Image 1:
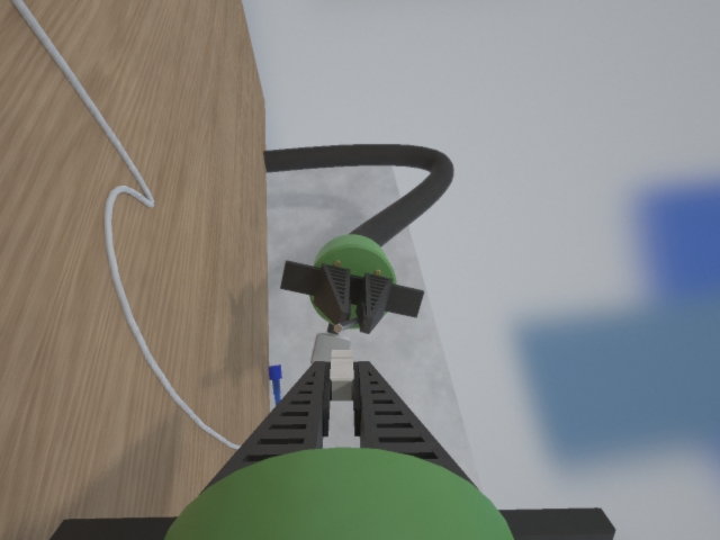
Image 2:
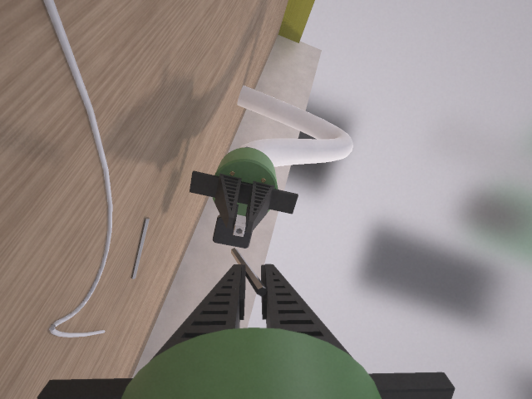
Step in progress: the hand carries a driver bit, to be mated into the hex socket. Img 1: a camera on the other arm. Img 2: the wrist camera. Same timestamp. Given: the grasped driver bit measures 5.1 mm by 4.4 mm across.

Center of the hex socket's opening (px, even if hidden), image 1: (342, 359)
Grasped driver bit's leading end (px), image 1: (338, 328)
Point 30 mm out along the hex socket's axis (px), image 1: (342, 331)
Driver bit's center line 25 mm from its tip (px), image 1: (345, 325)
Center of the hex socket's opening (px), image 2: (239, 231)
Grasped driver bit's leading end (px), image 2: (234, 251)
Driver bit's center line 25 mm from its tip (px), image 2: (240, 259)
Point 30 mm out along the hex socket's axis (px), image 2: (237, 248)
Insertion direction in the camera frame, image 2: [-0.04, -0.32, 0.95]
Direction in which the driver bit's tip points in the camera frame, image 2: [-0.26, -0.05, 0.96]
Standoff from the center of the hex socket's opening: 34.0 mm
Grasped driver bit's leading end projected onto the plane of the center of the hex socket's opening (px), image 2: (236, 230)
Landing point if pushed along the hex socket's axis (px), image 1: (337, 359)
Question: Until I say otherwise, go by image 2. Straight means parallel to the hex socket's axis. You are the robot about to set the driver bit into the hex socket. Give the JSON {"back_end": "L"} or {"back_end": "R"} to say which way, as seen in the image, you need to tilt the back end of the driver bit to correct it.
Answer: {"back_end": "L"}
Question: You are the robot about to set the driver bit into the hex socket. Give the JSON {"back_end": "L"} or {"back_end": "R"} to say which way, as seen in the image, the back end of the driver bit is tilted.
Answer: {"back_end": "R"}
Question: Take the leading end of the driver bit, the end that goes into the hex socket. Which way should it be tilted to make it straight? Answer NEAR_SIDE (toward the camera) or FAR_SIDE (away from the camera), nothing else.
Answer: NEAR_SIDE
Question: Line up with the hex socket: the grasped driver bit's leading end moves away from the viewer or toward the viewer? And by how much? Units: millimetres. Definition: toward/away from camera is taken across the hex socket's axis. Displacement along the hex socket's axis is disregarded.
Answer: Away, 0.2 mm
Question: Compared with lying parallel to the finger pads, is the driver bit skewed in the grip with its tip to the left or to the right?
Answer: Left
